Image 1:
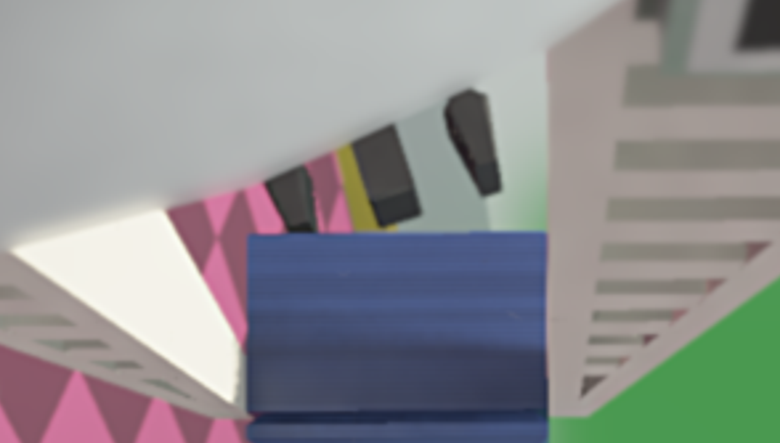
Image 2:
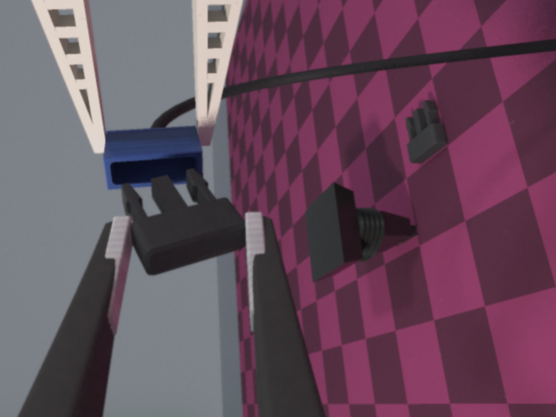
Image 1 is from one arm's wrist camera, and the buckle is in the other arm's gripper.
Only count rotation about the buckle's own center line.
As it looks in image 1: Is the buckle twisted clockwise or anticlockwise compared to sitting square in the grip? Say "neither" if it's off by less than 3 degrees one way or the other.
Anticlockwise

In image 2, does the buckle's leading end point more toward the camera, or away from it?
Away

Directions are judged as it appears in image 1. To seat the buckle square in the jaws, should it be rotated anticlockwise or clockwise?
Clockwise

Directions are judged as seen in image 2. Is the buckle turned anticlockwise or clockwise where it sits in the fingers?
Clockwise
